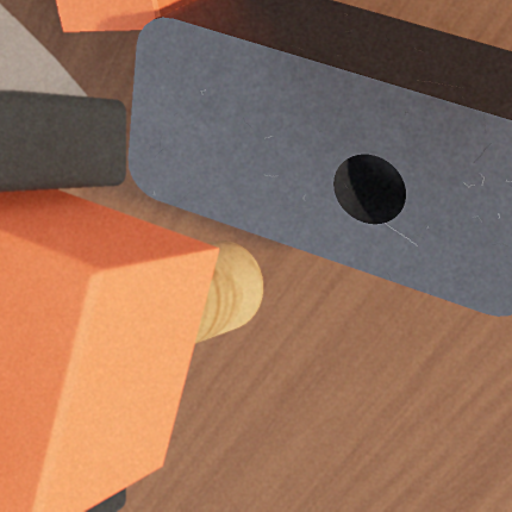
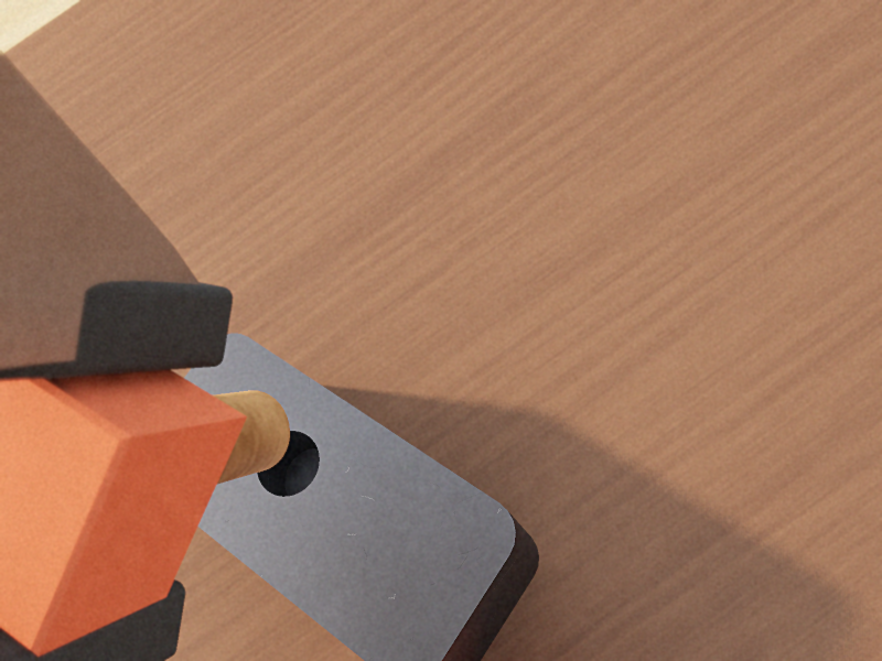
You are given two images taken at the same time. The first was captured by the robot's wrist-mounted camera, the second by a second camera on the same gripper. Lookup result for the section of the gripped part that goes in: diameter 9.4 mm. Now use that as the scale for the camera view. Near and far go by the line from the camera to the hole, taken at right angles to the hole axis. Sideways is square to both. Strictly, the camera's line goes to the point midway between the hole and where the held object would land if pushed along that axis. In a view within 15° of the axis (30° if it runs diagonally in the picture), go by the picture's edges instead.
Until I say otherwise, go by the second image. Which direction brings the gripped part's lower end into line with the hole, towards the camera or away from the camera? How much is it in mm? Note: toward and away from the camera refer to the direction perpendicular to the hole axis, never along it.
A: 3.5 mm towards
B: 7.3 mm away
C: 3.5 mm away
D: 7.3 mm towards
B
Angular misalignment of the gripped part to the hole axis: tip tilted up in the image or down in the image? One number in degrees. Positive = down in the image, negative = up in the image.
-21
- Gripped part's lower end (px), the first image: [222, 285]
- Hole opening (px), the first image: [369, 189]
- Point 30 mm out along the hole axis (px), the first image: [273, 312]
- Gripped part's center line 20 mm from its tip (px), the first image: [109, 316]
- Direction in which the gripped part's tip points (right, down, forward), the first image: [0.32, 0.00, 0.95]
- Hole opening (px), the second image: [287, 463]
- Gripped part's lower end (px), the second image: [253, 431]
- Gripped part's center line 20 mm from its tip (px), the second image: [141, 454]
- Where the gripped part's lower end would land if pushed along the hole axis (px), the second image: [331, 479]
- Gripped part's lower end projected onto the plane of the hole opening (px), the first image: [315, 184]
